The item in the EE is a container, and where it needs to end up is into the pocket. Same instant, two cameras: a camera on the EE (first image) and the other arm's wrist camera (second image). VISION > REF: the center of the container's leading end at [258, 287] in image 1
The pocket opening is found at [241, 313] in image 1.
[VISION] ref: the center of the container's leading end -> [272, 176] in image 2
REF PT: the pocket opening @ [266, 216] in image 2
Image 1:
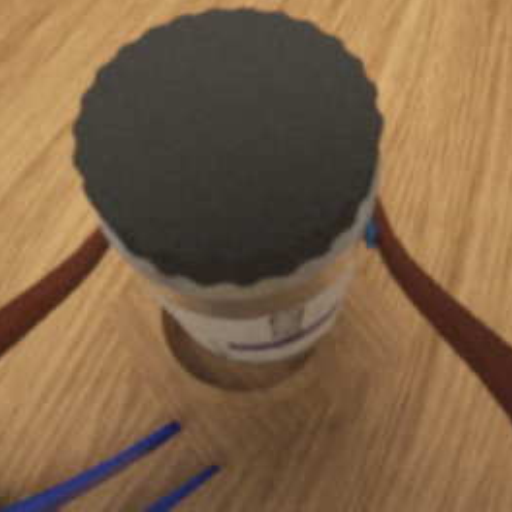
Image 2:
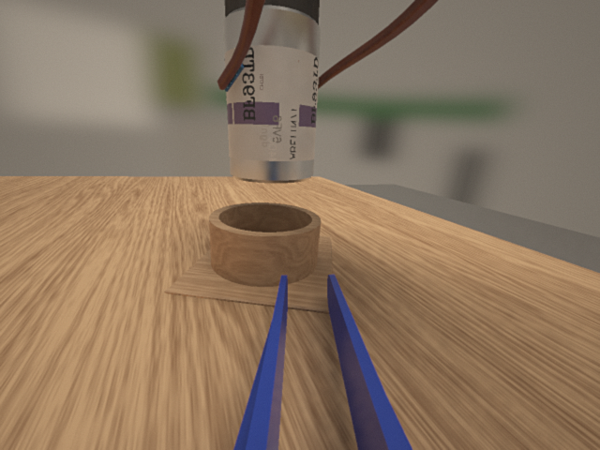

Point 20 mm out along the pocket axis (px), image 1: [237, 301]
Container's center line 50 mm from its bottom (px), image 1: [246, 228]
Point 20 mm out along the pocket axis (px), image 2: [267, 186]
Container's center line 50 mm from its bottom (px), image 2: [272, 94]
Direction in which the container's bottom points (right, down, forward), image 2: [-0.03, 0.95, 0.31]
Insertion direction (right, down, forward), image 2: [-0.07, 0.95, 0.31]
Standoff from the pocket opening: 25 mm
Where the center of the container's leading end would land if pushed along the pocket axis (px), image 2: [271, 213]
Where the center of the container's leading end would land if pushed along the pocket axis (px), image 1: [261, 305]
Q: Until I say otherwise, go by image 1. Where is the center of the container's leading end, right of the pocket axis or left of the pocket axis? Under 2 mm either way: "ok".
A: Right
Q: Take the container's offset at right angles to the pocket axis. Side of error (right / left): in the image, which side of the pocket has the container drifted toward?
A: Right
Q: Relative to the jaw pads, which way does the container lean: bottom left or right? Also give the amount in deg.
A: Right, 2 degrees
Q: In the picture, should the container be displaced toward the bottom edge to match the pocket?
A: Yes
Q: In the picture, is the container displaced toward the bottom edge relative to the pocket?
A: No
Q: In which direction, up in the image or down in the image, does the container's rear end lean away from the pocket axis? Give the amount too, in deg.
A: Up, 1 degree
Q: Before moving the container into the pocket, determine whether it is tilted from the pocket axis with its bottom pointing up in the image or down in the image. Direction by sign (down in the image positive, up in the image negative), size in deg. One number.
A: +1
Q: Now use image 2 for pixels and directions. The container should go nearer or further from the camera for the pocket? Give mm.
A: Nearer, 7 mm.
